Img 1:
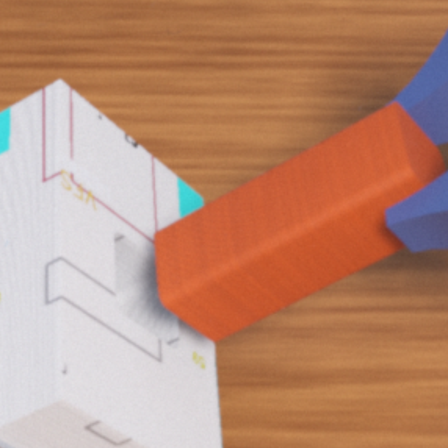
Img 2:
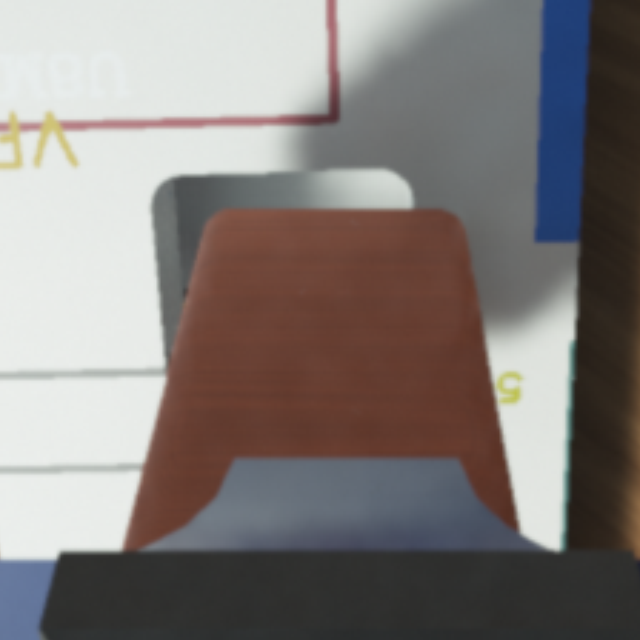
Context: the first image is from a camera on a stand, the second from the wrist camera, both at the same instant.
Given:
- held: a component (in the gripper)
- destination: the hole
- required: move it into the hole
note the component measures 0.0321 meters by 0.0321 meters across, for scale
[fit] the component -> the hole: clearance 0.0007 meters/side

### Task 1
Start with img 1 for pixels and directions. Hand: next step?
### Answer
Tilt the component's back end 2° toward the bottom of the picture, pivoting on its tip. Move the component 4.6 mm toward the top of the picture and 4.7 mm to the near side. Then push it straight in.
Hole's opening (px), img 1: (146, 290)
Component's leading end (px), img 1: (186, 287)
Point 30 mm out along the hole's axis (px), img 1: (220, 255)
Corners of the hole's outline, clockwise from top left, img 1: (113, 227), (174, 273), (179, 352), (116, 309)
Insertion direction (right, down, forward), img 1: [-0.86, 0.37, 0.36]
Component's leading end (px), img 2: (335, 331)
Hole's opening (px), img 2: (285, 294)
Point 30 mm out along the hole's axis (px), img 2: (276, 399)
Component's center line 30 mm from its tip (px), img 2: (331, 435)
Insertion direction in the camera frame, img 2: [0.00, -0.49, 0.87]
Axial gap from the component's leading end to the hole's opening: 11.2 mm
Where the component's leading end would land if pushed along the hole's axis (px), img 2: (335, 295)
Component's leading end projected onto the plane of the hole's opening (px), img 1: (159, 299)

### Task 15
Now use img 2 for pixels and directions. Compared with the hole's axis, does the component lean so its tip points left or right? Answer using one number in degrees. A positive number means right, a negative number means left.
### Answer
0
